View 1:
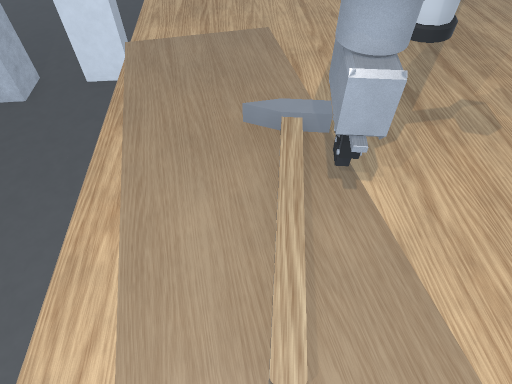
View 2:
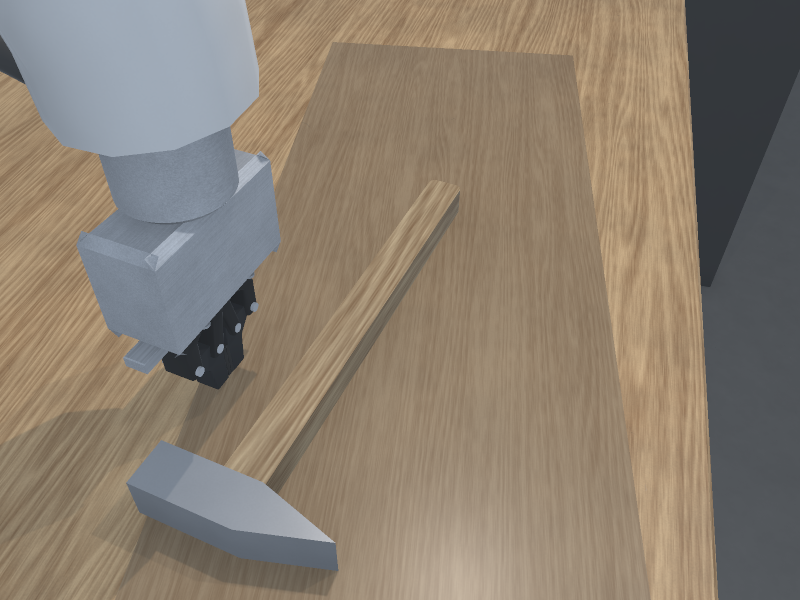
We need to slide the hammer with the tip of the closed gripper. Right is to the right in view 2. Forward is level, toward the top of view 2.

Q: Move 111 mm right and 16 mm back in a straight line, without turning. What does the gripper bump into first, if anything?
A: The hammer
